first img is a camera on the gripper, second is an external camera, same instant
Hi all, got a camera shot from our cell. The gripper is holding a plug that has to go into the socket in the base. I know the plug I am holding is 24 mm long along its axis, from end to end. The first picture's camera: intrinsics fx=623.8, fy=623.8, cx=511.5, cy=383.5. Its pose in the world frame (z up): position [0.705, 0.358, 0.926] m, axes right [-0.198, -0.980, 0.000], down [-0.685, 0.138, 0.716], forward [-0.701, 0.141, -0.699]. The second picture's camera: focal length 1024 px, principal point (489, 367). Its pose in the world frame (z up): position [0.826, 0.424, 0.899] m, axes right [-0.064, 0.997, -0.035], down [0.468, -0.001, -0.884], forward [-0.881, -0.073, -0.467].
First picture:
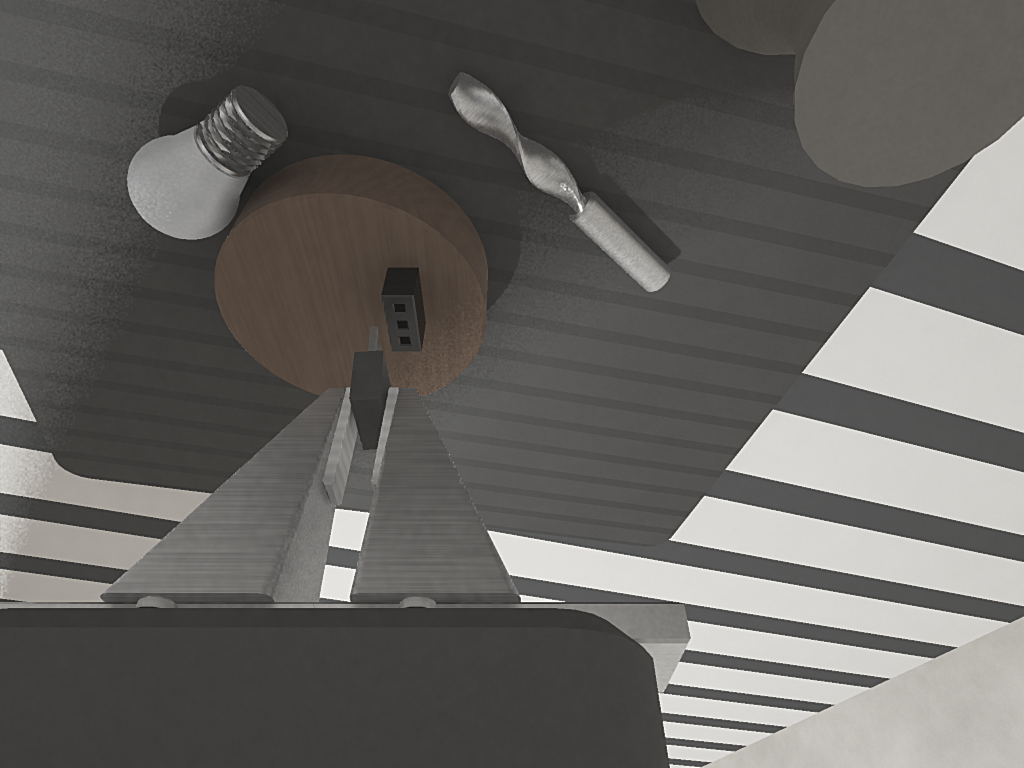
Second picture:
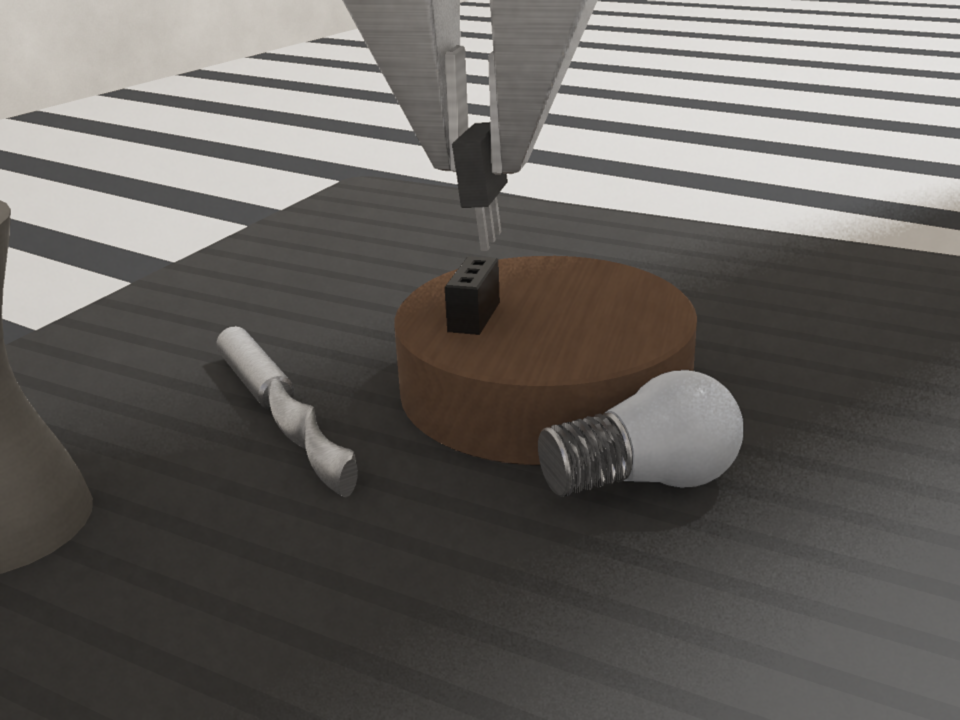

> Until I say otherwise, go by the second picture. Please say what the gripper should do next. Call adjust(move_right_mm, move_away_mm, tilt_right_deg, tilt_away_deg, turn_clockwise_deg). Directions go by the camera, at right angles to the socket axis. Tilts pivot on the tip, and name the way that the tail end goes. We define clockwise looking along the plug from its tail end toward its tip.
adjust(-4.5, 1.5, 5, -2, 0)

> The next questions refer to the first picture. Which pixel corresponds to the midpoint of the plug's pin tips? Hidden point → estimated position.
(377, 345)

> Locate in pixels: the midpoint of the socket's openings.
(402, 325)

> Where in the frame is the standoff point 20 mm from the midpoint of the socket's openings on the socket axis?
(390, 385)

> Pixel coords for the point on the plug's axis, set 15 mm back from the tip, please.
(373, 392)

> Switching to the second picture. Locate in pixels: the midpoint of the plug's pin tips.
(491, 241)

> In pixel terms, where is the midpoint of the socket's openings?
(472, 271)

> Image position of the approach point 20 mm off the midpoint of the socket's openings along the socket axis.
(468, 184)

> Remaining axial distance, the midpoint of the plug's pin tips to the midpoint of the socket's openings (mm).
7.4 mm

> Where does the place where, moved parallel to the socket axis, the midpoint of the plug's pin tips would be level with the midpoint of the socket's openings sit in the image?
(492, 272)

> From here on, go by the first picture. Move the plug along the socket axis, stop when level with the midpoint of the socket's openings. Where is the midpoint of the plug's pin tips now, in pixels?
(382, 325)
